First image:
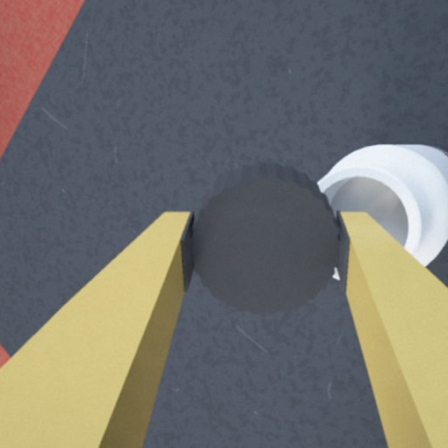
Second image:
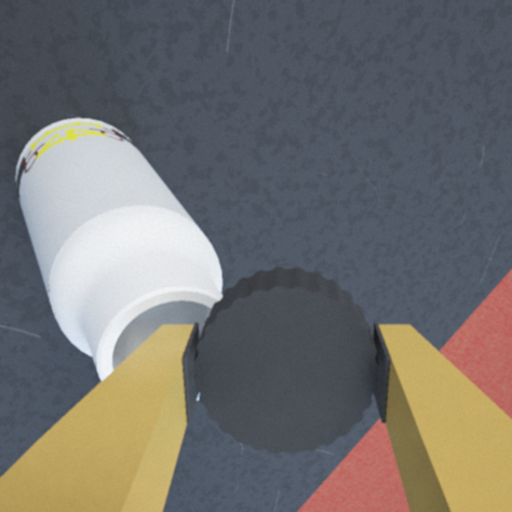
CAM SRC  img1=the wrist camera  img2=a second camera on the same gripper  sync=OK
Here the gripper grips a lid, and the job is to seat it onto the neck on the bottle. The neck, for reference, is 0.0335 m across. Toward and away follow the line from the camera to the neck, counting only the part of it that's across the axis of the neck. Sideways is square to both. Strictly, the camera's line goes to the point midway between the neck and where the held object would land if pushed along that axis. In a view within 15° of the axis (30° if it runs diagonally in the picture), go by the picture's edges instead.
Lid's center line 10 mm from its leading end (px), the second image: [286, 367]

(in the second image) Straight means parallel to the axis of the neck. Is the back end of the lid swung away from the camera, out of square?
No

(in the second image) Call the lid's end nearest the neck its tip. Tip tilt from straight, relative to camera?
23° away from the camera.
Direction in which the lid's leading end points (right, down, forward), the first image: [0.00, -0.42, 0.91]
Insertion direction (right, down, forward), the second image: [-0.41, -0.57, 0.71]
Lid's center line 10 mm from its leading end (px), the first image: [265, 244]

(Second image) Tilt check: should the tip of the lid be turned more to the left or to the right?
left

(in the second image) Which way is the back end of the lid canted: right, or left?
It's canted left.
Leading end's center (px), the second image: [286, 349]
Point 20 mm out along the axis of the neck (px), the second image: [201, 407]
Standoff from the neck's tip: 10.1 mm
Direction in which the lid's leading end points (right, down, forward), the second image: [0.00, -0.42, 0.91]
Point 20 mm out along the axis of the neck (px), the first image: [336, 238]
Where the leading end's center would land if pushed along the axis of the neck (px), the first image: [279, 224]
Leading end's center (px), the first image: [265, 229]
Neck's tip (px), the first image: [358, 226]
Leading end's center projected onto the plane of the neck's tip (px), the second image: [268, 326]
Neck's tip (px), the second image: [173, 353]

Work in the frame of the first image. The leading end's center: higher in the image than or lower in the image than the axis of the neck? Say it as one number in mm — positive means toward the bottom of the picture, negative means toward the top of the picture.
-9.3

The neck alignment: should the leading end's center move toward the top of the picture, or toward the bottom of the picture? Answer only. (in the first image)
Down

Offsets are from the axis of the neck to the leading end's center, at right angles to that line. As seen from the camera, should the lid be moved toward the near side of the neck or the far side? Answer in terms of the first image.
near

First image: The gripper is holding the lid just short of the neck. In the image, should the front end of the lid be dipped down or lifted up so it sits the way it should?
down
